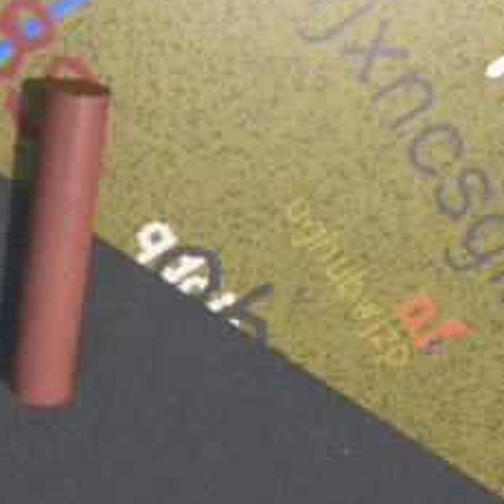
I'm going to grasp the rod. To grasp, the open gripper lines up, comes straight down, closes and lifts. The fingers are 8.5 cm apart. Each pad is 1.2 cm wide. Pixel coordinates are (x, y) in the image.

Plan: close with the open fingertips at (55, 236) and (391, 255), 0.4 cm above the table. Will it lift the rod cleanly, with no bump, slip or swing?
No
